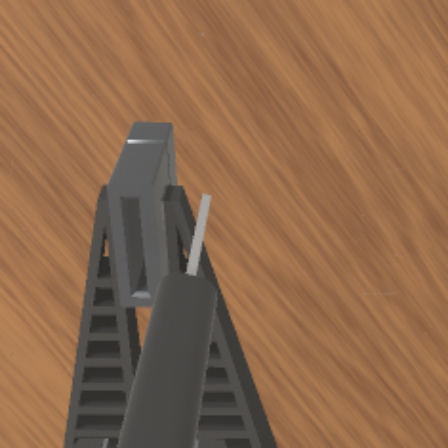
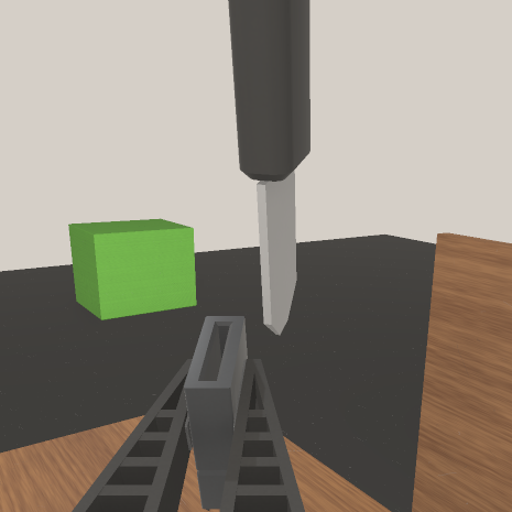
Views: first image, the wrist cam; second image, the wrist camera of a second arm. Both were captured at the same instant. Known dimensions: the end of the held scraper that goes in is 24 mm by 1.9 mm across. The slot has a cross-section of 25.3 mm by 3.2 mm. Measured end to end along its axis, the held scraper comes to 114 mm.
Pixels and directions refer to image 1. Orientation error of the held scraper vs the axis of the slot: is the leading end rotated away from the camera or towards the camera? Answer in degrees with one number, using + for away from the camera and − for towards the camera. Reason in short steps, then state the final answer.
If it were straight, the held scraper would be seen about 27° from end-on
It's seen about 27° from end-on
Its rear end leans 27 - 27 = 0°
Answer: 0
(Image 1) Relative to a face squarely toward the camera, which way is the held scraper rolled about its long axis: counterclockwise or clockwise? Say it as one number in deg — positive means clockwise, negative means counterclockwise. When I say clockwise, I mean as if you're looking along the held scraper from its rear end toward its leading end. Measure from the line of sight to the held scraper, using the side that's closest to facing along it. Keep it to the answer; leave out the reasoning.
-1
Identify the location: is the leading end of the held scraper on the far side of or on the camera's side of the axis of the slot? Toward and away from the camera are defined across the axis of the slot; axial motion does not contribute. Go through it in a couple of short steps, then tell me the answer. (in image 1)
Image 1: leading end at (201, 226), slot at (136, 248)
Image 2: leading end at (282, 327), slot at (217, 348)
Let g be the gap along the axis, d the offset away from image 1's camera, and s the offset to the right in image 1
s ≈ 13.5 mm
In image 1 it looks -9.7 mm out along the axis: 0.48 g + 0.88 d - 0.05 s = -9.7
In image 2 it looks 3.7 mm out along the axis: 0.84 g - 0.48 d - 0.26 s = 3.7
Solving: g = 2.1 mm, d = -11.4 mm
Answer: camera's side
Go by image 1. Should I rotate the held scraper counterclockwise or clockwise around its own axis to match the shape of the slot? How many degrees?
13 degrees counterclockwise
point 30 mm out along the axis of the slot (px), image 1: (116, 311)
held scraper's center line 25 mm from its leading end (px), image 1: (190, 278)
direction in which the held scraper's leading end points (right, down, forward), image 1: [0.00, -0.58, 0.82]
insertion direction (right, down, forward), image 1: [0.00, -0.57, 0.82]
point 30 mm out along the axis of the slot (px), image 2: (205, 238)
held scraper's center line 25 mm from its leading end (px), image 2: (279, 238)
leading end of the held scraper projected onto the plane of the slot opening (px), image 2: (282, 334)
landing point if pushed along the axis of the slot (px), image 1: (202, 222)
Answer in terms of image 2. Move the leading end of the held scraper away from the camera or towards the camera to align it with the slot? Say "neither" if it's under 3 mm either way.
towards
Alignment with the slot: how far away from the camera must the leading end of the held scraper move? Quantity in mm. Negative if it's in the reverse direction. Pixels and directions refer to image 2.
-4.7
